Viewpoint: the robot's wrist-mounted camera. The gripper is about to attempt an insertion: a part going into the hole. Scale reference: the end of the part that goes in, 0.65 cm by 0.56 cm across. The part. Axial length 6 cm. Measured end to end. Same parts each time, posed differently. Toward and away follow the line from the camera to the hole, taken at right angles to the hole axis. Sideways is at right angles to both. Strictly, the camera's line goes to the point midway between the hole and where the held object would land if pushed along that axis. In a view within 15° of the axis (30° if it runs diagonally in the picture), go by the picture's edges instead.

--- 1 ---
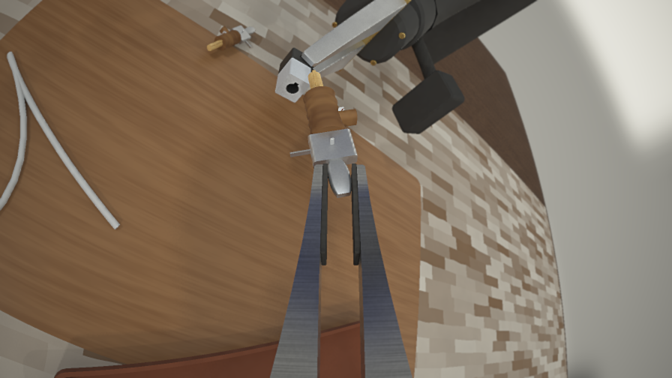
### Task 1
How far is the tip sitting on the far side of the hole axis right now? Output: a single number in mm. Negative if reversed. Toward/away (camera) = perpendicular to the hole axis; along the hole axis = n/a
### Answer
-15
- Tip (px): (313, 75)
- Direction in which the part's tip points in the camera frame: [-0.20, -0.86, 0.47]

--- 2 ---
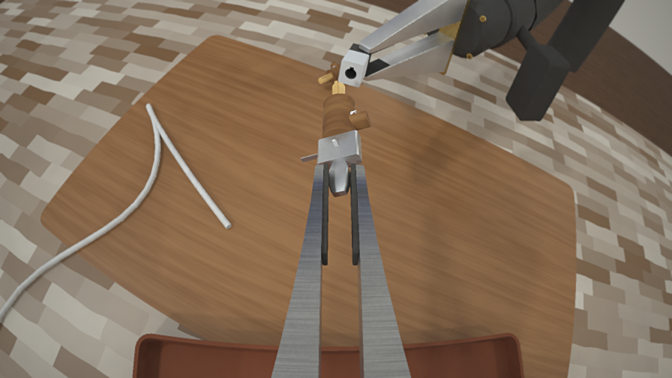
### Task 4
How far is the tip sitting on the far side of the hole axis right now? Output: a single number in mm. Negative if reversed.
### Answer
-6
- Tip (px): (338, 86)
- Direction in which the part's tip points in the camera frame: [0.00, -0.80, 0.60]

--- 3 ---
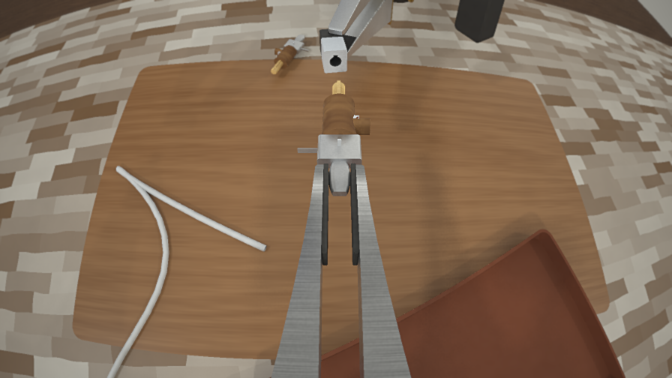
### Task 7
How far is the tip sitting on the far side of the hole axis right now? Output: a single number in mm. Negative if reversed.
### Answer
-5
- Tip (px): (338, 86)
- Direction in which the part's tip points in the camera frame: [0.00, -0.80, 0.60]

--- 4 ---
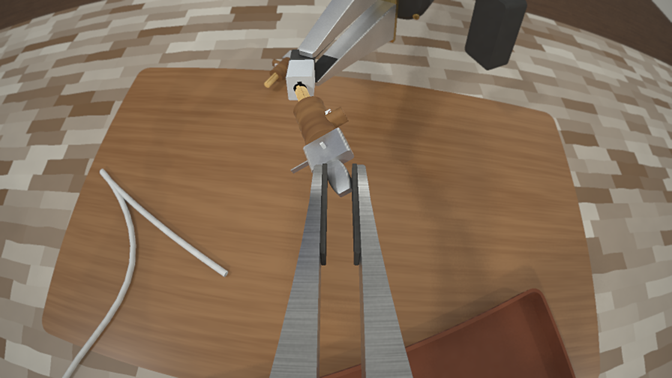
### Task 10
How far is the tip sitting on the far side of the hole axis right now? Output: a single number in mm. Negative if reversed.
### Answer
-2
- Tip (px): (300, 91)
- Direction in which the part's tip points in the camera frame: [-0.32, -0.76, 0.57]

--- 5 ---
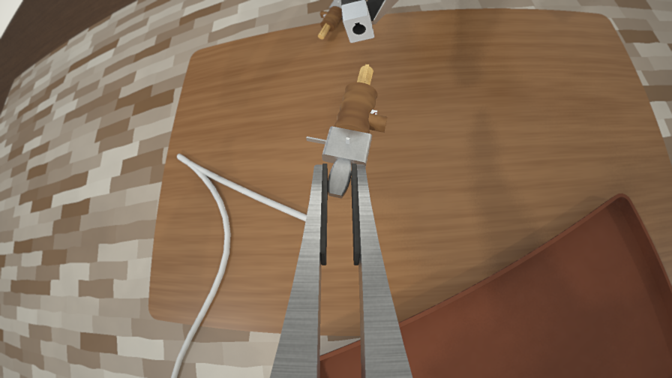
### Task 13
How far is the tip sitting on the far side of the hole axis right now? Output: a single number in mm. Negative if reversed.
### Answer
5
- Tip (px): (366, 69)
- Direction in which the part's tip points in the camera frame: [0.23, -0.89, 0.39]

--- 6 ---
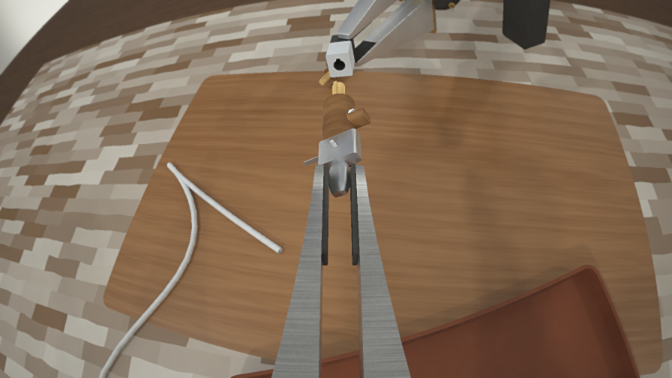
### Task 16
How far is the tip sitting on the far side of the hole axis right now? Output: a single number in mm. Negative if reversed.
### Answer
-4
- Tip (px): (338, 86)
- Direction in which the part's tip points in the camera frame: [0.00, -0.80, 0.60]
